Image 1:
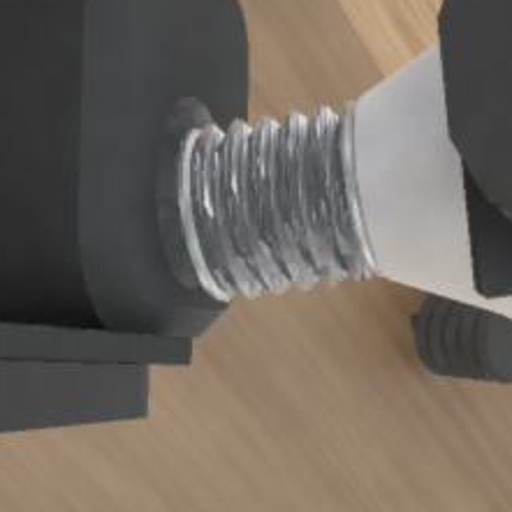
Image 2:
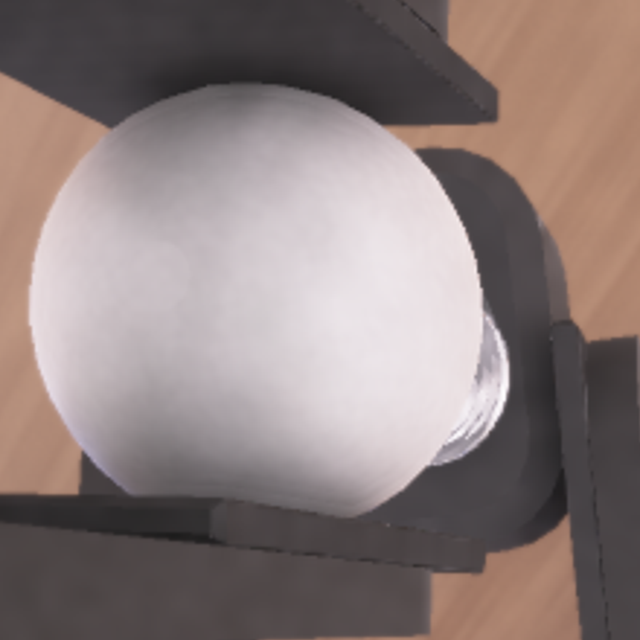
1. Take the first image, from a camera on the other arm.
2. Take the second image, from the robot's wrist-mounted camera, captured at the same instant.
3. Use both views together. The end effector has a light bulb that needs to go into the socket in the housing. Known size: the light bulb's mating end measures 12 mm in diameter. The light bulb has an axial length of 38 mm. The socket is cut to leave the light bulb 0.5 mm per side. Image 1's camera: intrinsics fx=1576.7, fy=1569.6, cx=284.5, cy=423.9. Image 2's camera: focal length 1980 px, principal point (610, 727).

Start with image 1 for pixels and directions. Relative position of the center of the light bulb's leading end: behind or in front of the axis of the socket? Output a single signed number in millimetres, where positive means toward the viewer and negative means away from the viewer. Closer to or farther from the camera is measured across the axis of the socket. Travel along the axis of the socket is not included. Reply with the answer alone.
3
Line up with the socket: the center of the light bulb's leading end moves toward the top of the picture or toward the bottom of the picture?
Up
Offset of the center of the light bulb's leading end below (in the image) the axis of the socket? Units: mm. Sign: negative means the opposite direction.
2
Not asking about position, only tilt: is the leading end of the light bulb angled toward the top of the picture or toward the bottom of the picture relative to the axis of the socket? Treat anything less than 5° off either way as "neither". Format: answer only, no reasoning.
Down
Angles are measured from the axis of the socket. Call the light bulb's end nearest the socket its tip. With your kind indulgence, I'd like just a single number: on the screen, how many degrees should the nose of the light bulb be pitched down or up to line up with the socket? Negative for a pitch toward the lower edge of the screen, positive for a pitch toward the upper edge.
+9°
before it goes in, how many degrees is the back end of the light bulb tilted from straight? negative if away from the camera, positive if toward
-3°
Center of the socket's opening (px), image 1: (192, 192)
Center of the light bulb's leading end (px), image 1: (204, 216)
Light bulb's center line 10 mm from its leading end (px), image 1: (348, 192)
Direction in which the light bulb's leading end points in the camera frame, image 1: [-0.96, 0.12, 0.27]
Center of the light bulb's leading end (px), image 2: (427, 378)
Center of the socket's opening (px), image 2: (400, 345)
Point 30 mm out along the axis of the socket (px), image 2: (288, 269)
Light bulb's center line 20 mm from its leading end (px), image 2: (306, 332)
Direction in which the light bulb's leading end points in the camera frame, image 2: [0.25, -0.04, 0.97]
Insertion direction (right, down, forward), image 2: [0.09, -0.06, 0.99]
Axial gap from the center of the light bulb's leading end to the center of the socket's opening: 2 mm
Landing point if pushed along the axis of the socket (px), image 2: (432, 382)
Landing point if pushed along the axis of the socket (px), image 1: (177, 216)
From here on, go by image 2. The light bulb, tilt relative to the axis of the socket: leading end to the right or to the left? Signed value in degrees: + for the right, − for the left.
9
